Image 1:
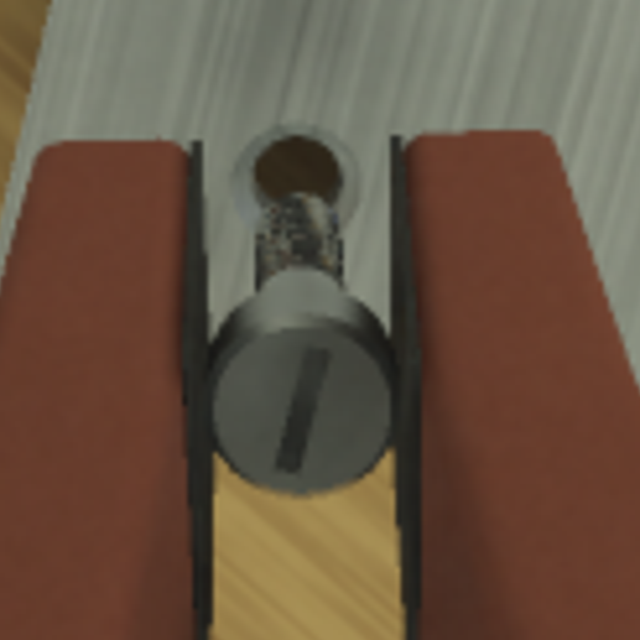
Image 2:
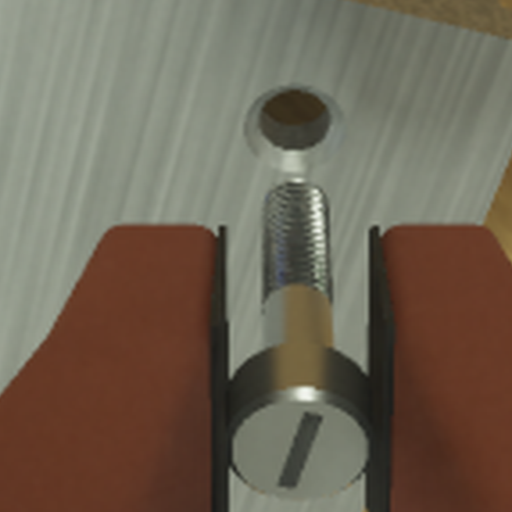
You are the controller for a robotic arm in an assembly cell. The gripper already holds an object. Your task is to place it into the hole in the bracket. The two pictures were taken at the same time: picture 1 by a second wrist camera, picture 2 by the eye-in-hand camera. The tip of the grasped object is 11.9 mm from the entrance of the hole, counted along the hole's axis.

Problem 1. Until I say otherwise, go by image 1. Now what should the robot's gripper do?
It's lined up and straight, so guide it straight in.
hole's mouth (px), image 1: (296, 185)
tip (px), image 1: (298, 232)
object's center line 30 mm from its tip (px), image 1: (302, 394)
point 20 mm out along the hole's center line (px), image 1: (299, 275)
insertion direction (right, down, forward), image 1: [-0.03, -0.22, 0.98]
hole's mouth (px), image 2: (295, 128)
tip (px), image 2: (295, 204)
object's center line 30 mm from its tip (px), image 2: (299, 429)
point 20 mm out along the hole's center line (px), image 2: (297, 255)
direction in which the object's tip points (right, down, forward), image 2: [0.00, -0.62, 0.79]
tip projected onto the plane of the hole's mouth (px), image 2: (294, 131)
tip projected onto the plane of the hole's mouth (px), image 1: (297, 181)
